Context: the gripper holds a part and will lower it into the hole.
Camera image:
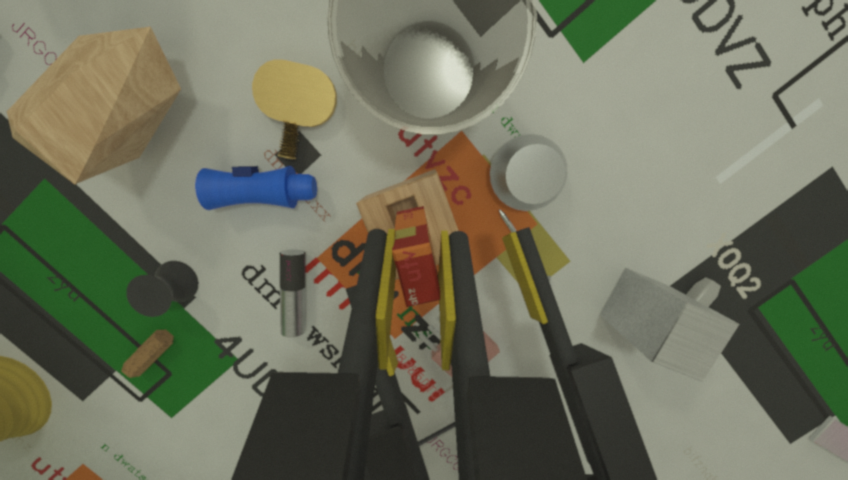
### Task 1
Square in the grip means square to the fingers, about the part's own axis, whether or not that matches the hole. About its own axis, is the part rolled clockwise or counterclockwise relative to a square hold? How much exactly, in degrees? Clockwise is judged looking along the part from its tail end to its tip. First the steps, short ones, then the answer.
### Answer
Across its tip, its midline runs from x=404, y=232 to x=426, y=227
Square in the fingers, that would run from x=403, y=229 to x=426, y=229
So it's rolled about 14° counterclockwise
So: counterclockwise, 14°
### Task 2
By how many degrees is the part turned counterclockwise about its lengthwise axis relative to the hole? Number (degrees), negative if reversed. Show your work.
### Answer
Across its tip, its midline runs from x=404, y=232 to x=426, y=227
Matched to the hole, that would run from x=404, y=233 to x=425, y=225
So it's rolled about 8° clockwise
So: -8
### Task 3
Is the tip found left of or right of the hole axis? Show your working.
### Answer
Tip at x=415, y=229, hole at x=408, y=222
Gap along the axis ≈ 25.5 mm
Pushed straight in, it lands at x=416, y=219
Its miss has a component of 8.0 px right
Scale that way ≈ 2.03 px/mm
Offset = 8.0 / 2.03 = 3.9 mm
So: right
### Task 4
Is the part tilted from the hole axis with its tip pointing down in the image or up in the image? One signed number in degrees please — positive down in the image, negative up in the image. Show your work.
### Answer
Tip at x=415, y=229
50 mm back along its center line: x=417, y=275
If it were straight, that would be at x=412, y=262
The difference has a component of 13.4 px down in the image
At about 3.16 px/mm, that's 13.4 / 3.16 = 4.2 mm
Its tail end leans asin(4.2 / 50) = 5° that way, so its tip points up in the image
So: -5
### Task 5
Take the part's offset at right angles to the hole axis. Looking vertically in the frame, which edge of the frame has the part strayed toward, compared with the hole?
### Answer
The top edge
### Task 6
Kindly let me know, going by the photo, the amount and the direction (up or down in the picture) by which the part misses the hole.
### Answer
Up, 1.3 mm
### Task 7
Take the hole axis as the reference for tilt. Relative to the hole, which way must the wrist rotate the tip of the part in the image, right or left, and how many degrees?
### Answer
Right, 2 degrees
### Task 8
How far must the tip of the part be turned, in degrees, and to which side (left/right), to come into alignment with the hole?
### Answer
2 degrees, right
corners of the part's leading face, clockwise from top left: x=399, y=212, x=422, y=207, x=430, y=246, x=408, y=250
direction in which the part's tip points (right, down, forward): [-0.04, -0.30, 0.95]
